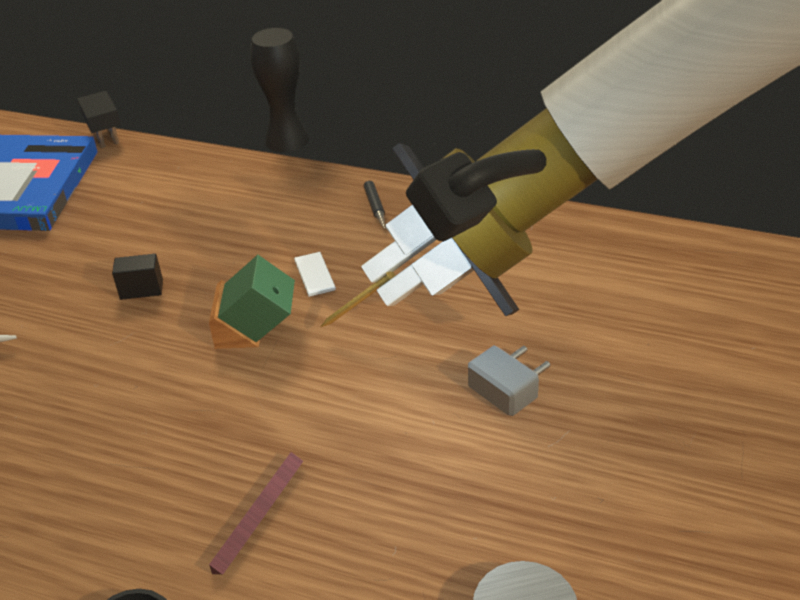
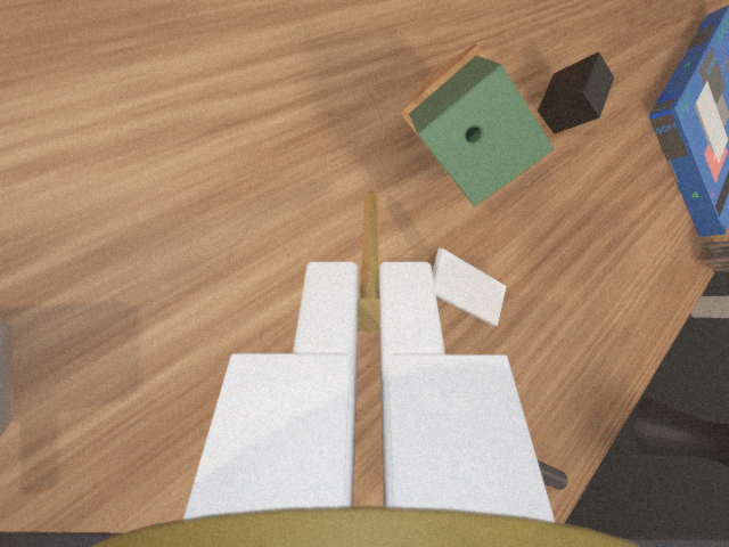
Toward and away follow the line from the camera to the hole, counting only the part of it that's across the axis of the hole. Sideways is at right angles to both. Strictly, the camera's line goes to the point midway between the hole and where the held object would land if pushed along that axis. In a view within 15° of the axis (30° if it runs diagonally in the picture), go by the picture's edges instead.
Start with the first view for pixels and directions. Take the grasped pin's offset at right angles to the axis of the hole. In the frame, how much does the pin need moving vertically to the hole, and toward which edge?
36 mm, toward the top edge
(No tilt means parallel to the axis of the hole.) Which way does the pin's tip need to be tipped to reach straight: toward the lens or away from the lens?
Away from the lens, by 8°.
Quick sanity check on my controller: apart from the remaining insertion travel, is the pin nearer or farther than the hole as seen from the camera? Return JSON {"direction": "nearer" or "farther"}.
{"direction": "farther"}
